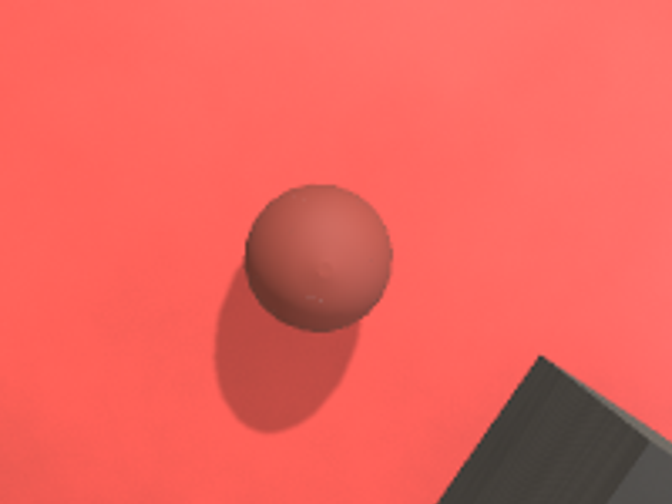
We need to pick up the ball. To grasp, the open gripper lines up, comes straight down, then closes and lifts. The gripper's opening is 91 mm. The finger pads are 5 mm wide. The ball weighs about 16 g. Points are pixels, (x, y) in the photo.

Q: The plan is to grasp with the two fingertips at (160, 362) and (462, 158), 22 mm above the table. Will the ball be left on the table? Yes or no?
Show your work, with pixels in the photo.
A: Way in: clear.
The fingers overlap it by 15 mm from their tips.
Width at the pads: 35 mm
Once gripped, the pads press on it about 10° from head-on.
Weight: about 16 g
Center of mass: (318, 257), 1 mm horizontally from the middle of where it's gripped
The pads can hold that.
Answer: No
